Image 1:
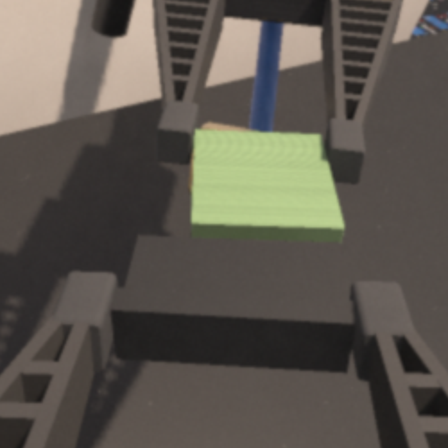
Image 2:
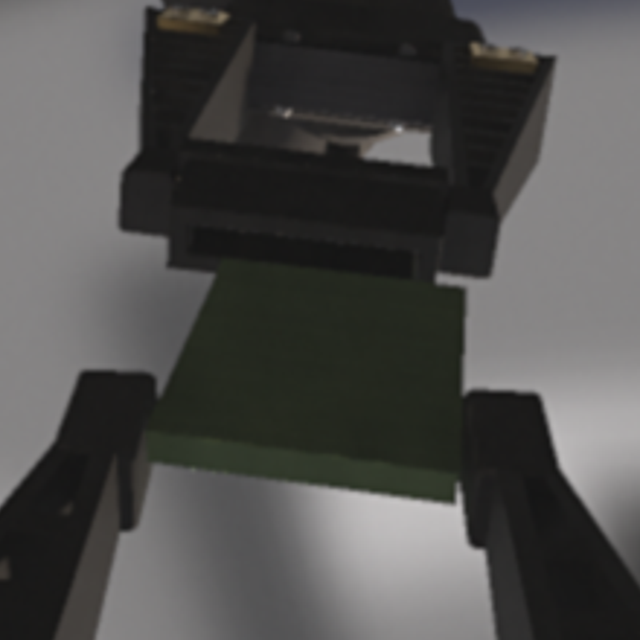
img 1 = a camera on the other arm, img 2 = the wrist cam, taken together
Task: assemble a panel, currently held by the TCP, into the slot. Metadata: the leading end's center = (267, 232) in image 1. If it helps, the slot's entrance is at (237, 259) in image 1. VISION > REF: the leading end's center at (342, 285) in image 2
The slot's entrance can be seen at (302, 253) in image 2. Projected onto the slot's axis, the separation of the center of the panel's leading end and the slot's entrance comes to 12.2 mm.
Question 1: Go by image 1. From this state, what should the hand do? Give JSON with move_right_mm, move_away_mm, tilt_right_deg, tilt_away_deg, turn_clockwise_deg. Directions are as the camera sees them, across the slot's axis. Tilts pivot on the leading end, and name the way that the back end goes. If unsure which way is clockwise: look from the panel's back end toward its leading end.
{"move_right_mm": -7.1, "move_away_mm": -2.4, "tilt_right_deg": 5, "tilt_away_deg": 0, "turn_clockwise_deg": 3}
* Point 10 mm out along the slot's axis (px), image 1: (239, 230)
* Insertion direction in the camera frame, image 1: [-0.06, 0.55, -0.83]
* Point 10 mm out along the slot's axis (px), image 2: (298, 285)
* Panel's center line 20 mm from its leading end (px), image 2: (324, 359)
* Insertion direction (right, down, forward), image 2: [0.06, -0.42, 0.91]
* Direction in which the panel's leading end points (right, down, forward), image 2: [0.15, -0.41, 0.90]
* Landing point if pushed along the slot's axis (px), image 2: (345, 246)
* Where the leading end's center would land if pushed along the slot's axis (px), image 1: (267, 267)
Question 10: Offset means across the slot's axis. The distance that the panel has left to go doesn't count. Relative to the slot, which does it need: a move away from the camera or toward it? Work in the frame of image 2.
away
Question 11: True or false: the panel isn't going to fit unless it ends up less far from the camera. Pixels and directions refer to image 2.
False
